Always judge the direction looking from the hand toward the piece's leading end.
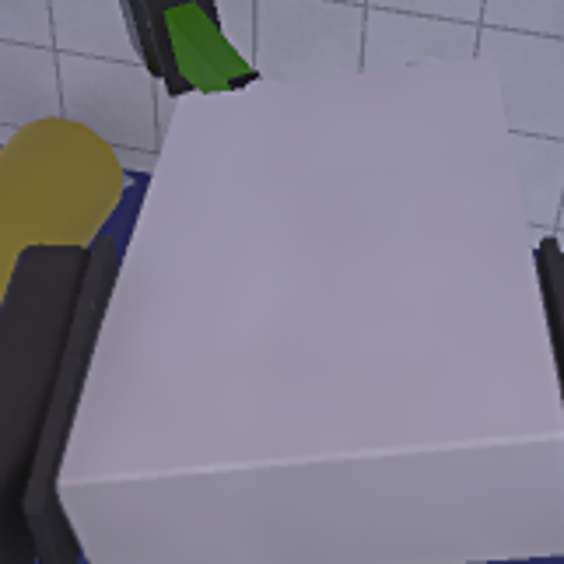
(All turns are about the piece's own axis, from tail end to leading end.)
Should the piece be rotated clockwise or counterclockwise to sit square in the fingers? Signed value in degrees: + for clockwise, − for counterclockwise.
11
